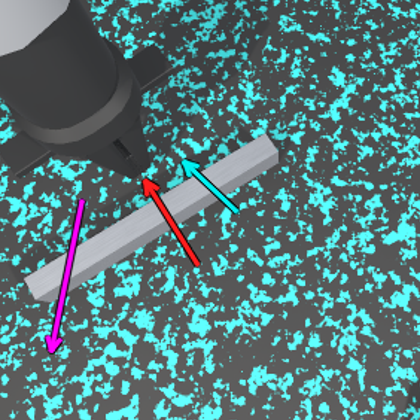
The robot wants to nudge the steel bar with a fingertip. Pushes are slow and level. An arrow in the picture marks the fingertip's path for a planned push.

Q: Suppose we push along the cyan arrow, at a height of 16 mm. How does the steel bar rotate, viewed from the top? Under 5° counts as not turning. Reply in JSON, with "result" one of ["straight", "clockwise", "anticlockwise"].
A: {"result": "anticlockwise"}
